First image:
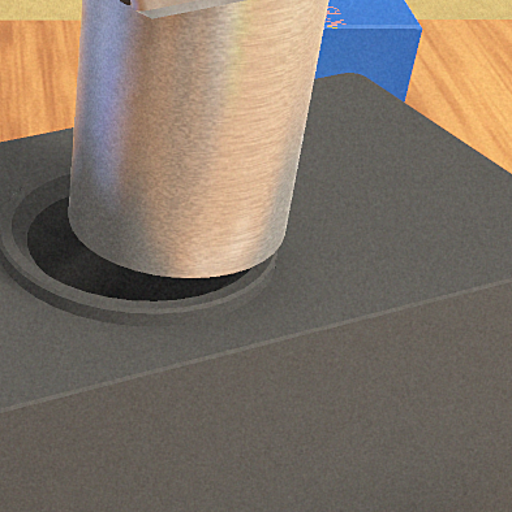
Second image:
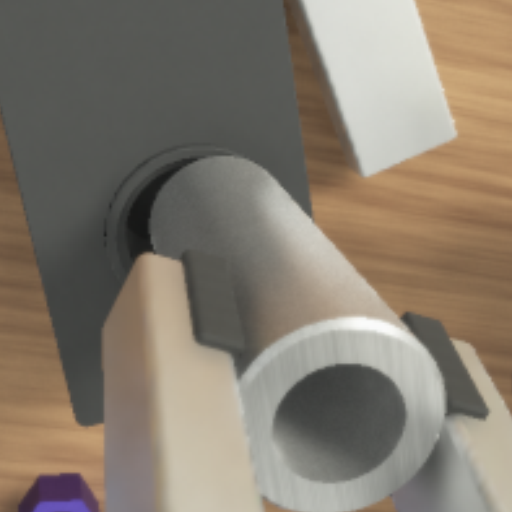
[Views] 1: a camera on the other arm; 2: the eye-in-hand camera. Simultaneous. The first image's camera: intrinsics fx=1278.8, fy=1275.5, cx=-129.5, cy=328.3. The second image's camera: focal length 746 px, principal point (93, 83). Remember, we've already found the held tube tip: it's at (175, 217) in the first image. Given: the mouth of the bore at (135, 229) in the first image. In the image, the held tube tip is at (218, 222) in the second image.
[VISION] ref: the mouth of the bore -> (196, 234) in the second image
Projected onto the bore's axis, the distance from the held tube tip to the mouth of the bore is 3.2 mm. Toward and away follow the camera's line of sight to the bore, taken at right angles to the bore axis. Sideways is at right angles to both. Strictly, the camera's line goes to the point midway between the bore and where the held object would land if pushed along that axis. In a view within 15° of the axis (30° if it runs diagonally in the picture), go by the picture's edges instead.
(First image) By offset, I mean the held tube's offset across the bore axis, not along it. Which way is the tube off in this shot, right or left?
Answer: It's off to the right.
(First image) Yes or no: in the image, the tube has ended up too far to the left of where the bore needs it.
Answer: No
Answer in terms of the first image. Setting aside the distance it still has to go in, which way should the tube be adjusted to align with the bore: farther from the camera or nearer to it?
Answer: Farther
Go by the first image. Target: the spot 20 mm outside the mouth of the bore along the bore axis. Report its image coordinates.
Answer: (151, 82)
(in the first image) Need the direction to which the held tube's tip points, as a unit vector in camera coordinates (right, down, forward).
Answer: [0.04, 0.80, 0.60]
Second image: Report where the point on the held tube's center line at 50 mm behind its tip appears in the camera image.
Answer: (323, 397)
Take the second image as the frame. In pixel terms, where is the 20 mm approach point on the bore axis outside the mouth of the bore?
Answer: (224, 286)
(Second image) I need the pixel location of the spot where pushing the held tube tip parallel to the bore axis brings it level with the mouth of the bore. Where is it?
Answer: (214, 215)
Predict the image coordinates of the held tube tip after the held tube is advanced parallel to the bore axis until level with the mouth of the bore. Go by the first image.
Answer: (172, 240)
